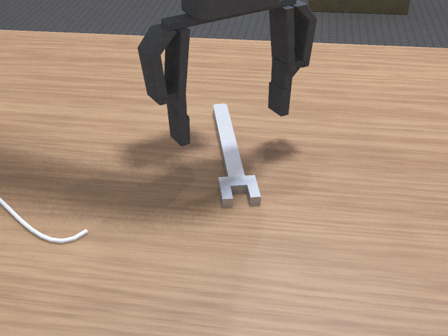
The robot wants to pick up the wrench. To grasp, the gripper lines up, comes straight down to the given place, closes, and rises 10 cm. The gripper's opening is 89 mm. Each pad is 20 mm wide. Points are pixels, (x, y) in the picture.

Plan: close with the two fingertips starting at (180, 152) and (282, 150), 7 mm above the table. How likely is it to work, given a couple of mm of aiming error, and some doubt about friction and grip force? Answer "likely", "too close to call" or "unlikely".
too close to call
